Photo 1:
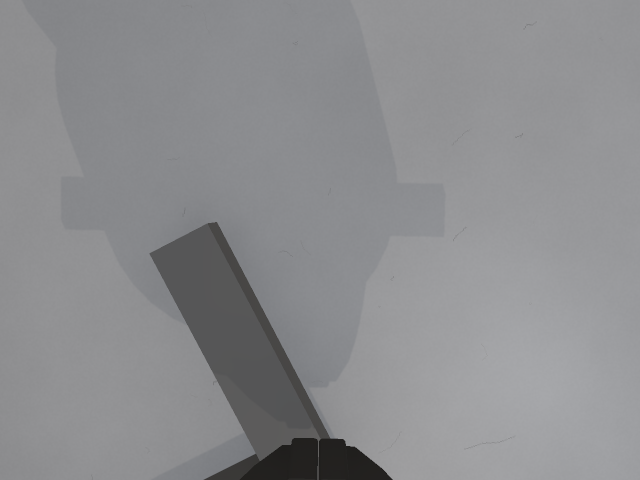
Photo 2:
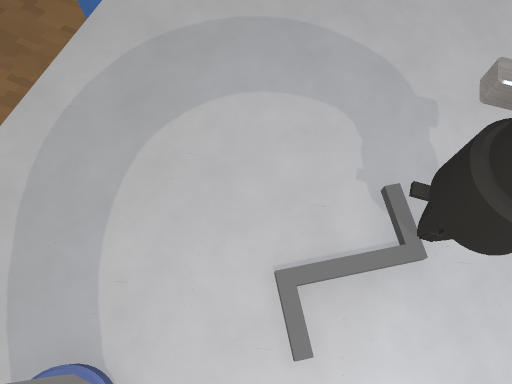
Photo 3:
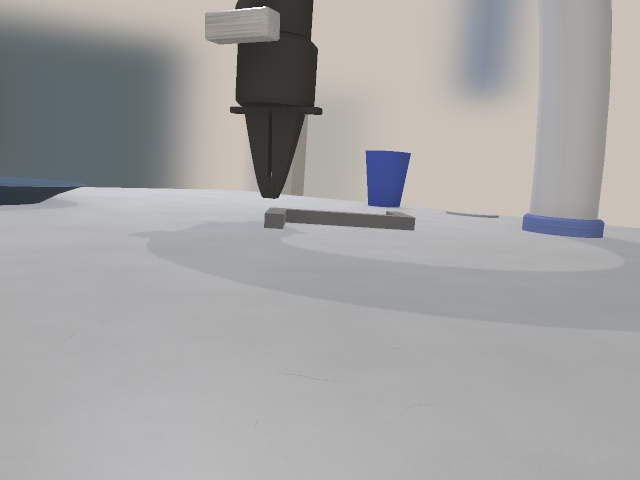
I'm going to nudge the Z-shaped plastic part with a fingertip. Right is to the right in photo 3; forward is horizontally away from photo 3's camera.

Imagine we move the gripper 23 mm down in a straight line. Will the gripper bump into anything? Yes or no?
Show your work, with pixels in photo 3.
Path of the gripper's tip: (269, 198) to (268, 220)
Height above the table: 24 mm to 1 mm
After 12 mm, a finger hits the Z-shaped plastic part at (272, 209).
Answer: Yes
